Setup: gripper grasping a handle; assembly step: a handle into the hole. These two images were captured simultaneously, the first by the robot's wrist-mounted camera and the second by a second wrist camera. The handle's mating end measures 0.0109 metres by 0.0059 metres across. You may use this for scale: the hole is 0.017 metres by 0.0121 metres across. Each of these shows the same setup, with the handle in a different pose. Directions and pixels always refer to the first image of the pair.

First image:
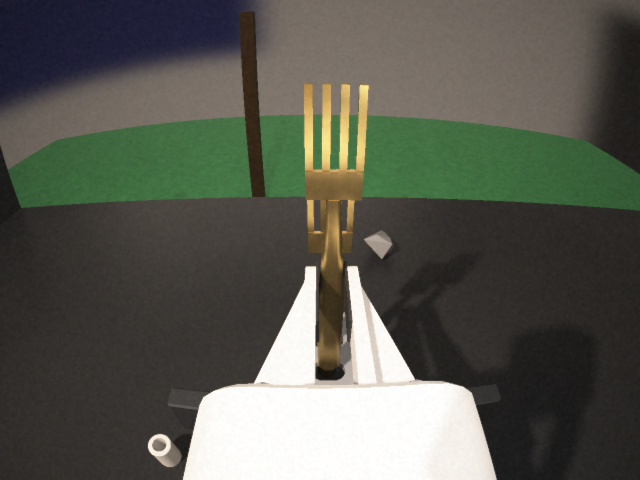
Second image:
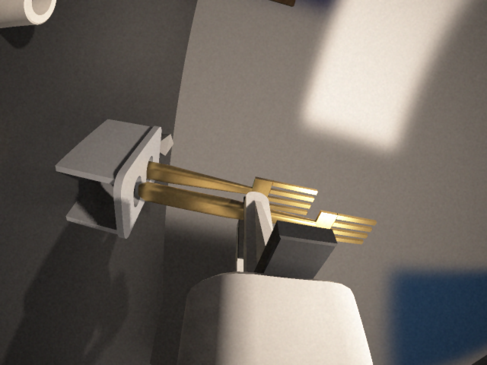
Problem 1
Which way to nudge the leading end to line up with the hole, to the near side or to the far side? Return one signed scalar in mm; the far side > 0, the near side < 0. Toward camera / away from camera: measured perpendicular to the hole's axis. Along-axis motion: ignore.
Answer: -1.8

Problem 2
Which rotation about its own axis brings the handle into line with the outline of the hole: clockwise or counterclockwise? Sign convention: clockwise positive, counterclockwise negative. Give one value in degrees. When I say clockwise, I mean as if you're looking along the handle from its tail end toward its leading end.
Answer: 0

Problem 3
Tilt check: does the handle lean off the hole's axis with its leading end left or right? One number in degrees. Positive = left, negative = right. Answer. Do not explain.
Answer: 0

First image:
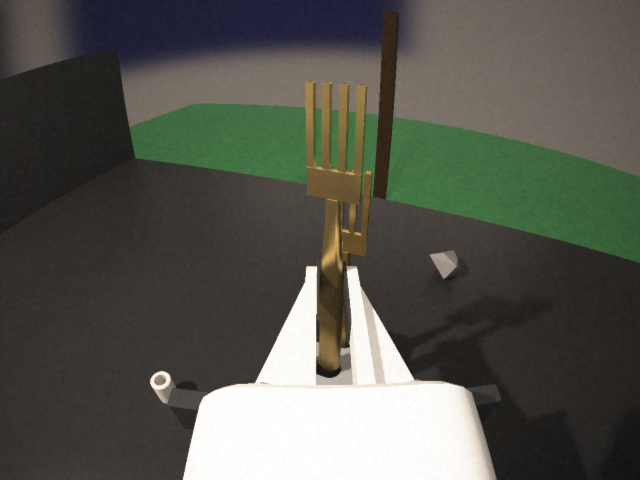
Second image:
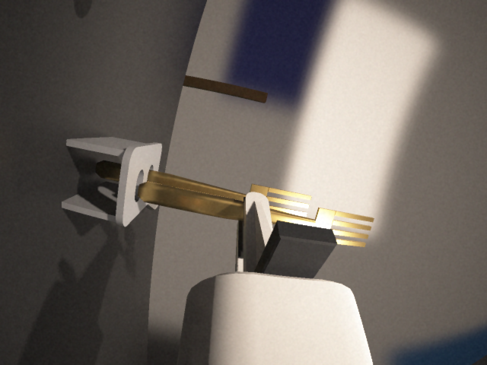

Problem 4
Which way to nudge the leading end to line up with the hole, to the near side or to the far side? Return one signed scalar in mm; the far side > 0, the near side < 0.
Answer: 0.8

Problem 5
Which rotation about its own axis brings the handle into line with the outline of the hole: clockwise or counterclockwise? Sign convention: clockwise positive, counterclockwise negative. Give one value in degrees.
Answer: 0

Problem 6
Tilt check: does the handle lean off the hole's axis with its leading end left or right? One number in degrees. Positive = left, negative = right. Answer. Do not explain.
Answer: 0

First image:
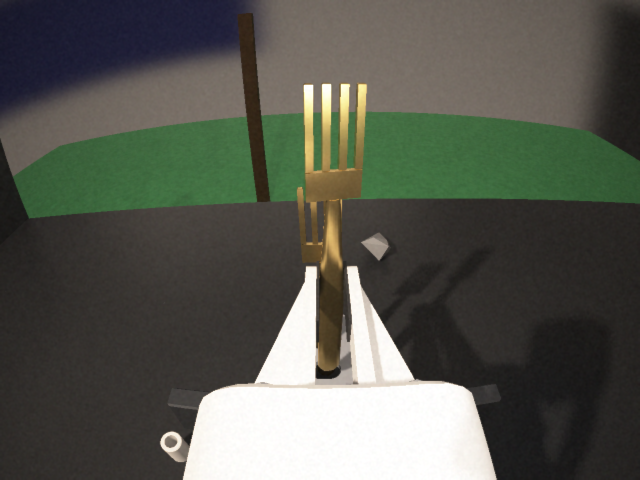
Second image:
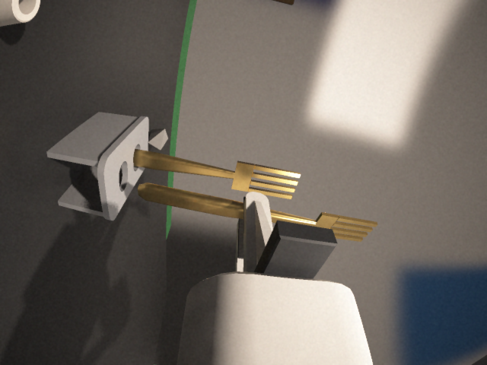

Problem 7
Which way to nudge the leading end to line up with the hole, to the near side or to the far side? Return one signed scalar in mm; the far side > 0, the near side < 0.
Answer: 6.4

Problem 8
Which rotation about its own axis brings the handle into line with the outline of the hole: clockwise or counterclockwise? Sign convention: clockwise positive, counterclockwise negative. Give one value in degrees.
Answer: 12

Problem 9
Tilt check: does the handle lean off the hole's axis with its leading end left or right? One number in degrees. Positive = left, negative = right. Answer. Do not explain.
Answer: 2

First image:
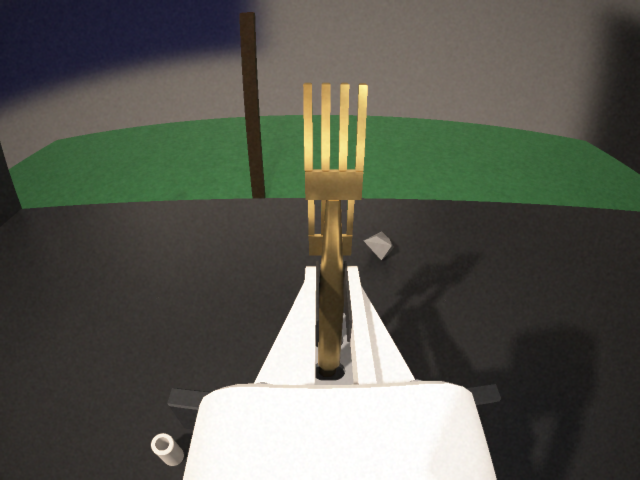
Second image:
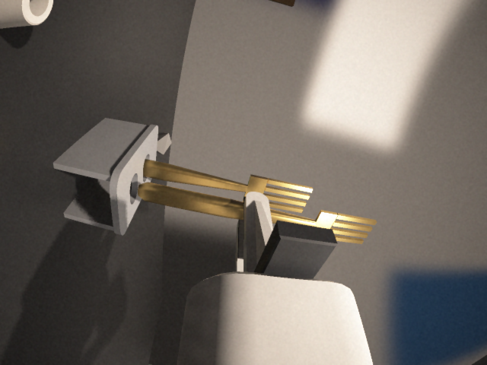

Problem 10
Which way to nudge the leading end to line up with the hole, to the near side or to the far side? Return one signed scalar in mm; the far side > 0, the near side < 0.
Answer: 0.0

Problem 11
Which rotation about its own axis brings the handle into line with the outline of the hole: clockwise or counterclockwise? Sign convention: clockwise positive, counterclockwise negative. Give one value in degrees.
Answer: 0

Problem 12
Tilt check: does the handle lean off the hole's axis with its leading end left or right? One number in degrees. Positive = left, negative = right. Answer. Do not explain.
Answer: 0
